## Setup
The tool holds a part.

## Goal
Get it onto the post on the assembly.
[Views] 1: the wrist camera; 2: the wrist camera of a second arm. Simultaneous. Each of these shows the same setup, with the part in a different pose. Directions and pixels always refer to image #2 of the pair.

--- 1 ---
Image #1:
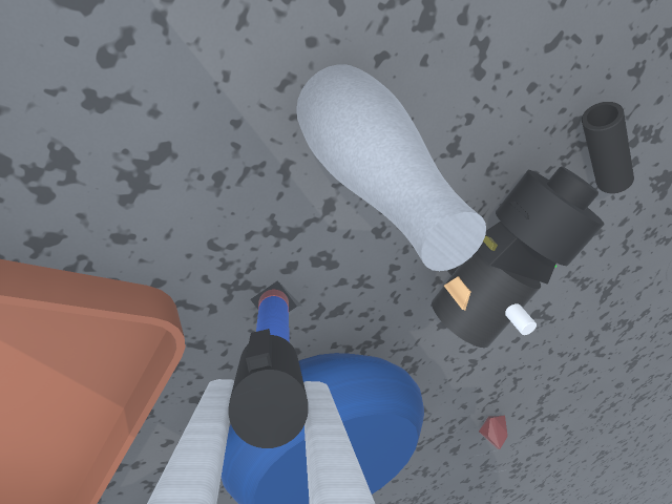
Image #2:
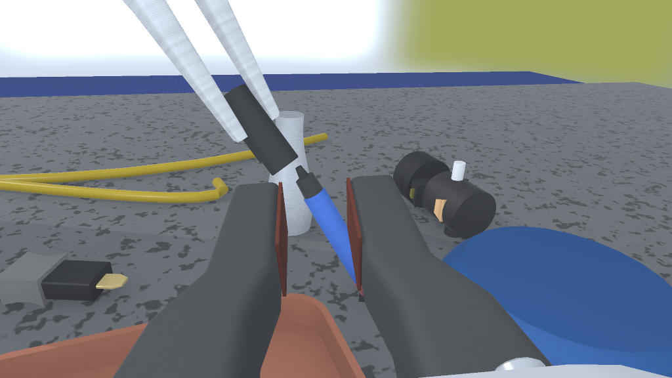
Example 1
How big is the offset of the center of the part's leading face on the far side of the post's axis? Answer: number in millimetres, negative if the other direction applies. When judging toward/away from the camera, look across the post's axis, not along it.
6.0
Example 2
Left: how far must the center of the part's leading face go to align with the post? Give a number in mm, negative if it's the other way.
-4.0
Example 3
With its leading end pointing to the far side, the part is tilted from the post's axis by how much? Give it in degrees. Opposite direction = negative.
-11
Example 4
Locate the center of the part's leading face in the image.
(285, 166)
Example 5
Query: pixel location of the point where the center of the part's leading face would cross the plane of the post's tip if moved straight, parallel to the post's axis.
(287, 169)

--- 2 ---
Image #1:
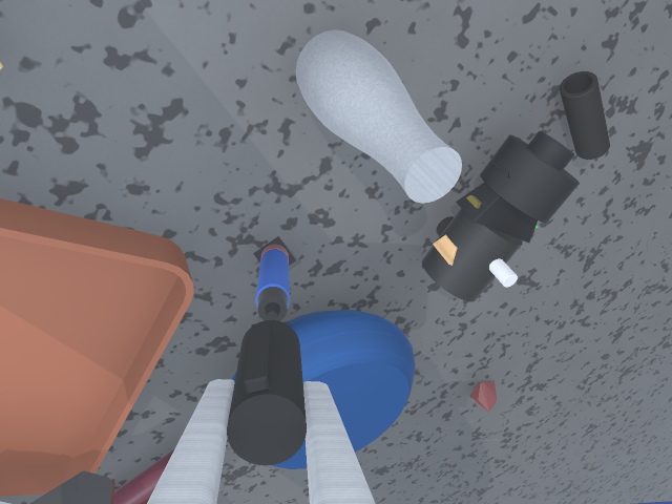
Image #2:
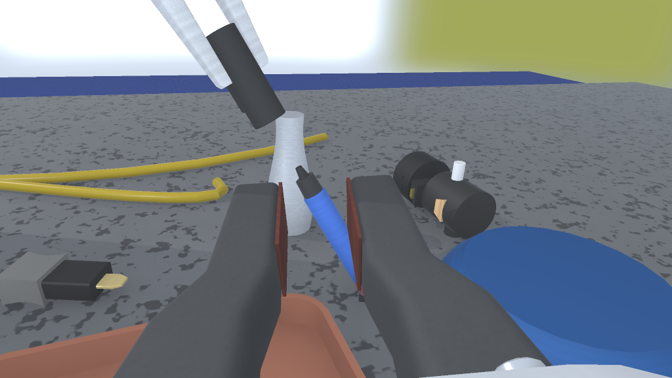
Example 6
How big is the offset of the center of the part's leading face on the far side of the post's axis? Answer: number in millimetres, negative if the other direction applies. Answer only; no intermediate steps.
0.0
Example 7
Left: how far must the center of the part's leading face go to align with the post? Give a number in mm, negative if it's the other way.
0.0
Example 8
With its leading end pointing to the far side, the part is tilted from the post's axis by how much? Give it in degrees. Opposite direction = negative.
0
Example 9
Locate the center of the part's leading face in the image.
(270, 120)
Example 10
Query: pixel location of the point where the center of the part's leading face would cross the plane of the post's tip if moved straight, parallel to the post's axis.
(298, 166)

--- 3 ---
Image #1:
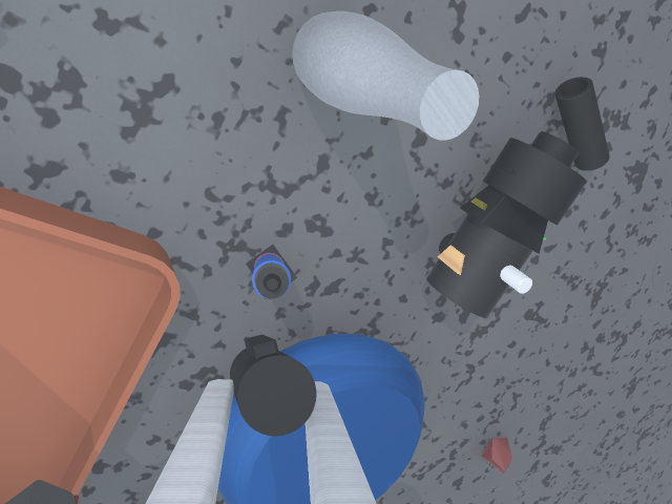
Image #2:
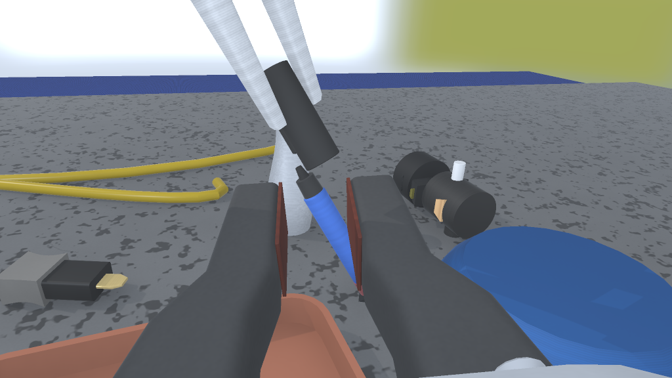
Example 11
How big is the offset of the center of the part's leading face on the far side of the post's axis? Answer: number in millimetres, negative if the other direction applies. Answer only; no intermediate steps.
-17.9
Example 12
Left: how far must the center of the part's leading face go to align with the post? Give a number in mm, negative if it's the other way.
8.8
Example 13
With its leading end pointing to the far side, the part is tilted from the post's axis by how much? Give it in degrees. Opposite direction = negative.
-9
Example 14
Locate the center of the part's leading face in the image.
(323, 161)
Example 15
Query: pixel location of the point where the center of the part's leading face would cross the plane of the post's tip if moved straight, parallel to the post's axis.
(325, 164)

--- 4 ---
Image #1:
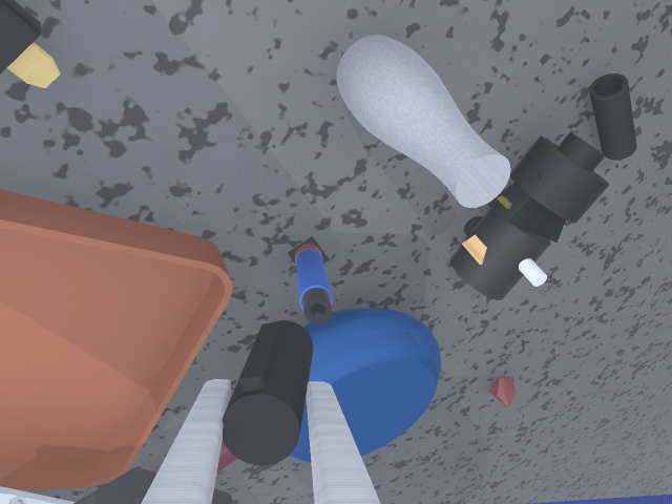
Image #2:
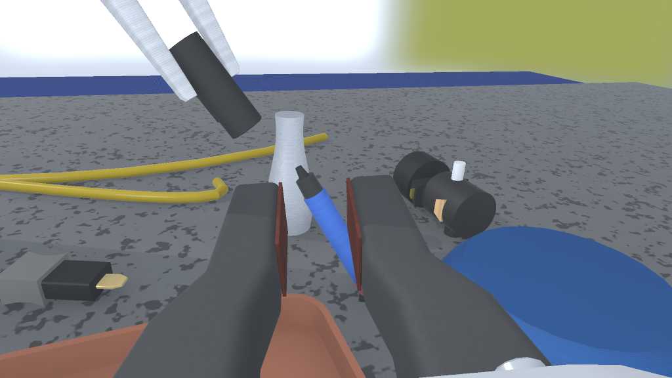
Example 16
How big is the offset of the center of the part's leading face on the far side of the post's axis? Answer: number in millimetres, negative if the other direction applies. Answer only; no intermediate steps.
-3.6
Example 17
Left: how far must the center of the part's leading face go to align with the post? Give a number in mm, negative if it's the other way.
-8.5
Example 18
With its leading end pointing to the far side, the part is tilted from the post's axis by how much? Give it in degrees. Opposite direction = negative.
3
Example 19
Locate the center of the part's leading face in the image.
(247, 128)
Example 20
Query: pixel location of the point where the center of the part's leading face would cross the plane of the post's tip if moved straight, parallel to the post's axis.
(279, 180)

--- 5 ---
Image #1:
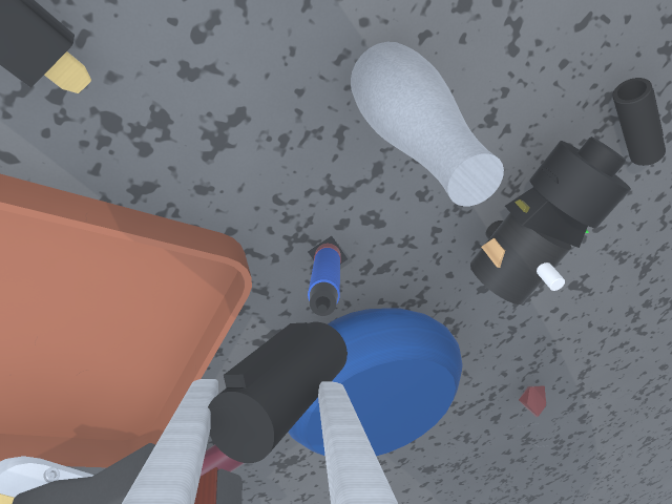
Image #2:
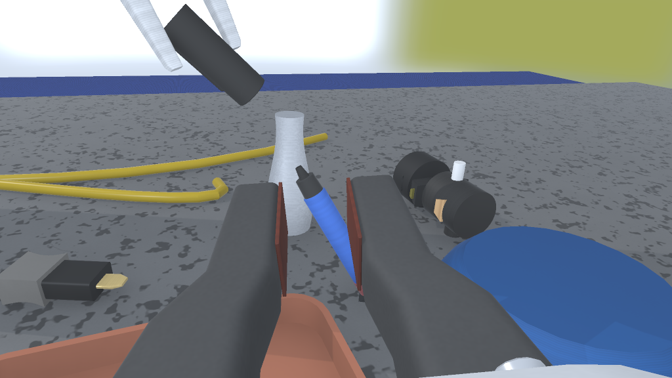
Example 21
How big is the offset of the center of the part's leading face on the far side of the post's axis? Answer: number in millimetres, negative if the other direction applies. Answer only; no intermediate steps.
1.7
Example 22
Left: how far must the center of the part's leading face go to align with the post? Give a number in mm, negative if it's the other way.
-0.4
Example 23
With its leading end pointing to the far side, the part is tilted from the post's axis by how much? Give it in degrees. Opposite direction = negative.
12
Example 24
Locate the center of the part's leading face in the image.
(252, 92)
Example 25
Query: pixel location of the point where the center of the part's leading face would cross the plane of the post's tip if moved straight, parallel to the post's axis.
(296, 166)
